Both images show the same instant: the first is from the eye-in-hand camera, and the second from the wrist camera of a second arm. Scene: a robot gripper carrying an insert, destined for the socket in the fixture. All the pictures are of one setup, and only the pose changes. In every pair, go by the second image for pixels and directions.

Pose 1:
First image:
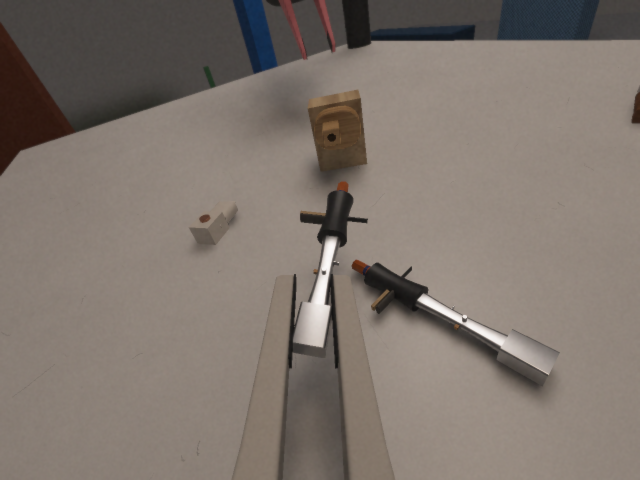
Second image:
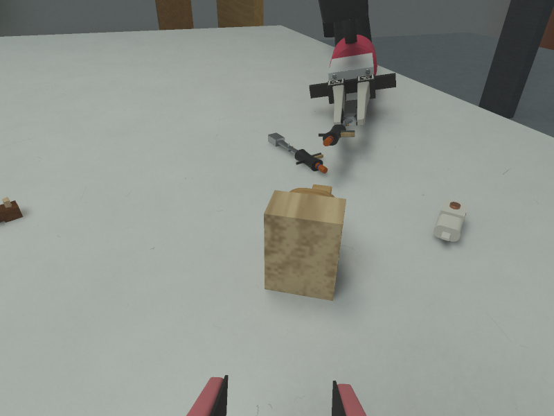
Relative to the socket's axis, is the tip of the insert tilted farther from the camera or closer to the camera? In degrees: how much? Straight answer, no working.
Closer, 3°
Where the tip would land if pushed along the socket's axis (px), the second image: (313, 188)
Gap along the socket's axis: 66 mm

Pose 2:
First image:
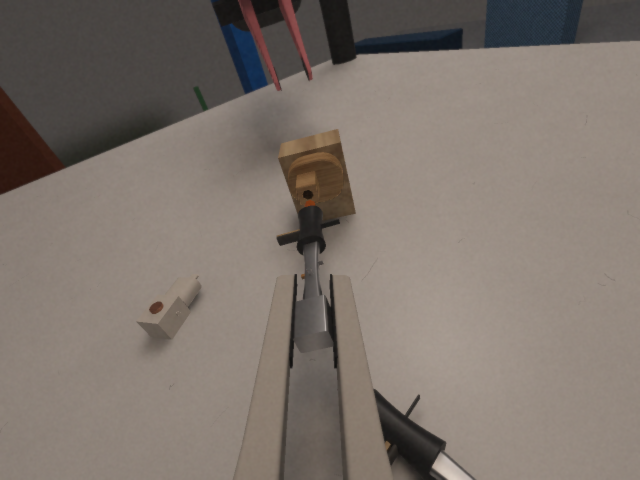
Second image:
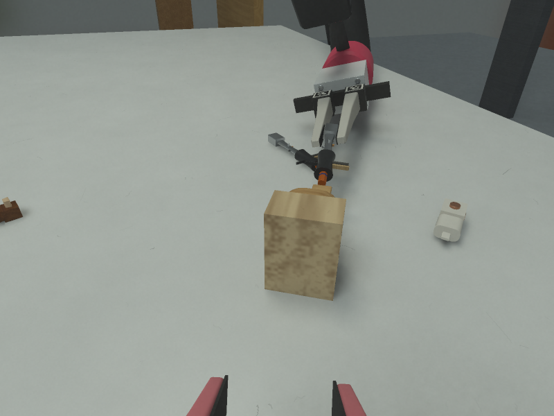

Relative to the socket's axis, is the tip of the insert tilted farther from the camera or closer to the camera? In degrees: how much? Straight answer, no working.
Farther, 3°
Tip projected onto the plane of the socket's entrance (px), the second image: (319, 192)
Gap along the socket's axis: 10 mm

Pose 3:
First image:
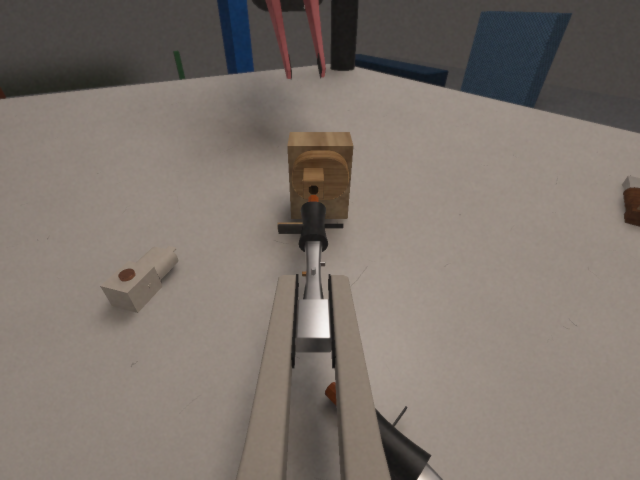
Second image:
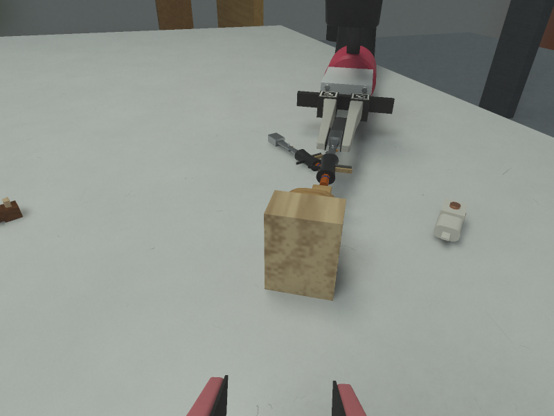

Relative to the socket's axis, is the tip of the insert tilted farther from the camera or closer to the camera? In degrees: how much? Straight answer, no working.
0°
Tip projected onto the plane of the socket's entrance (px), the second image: (321, 193)
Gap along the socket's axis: 9 mm
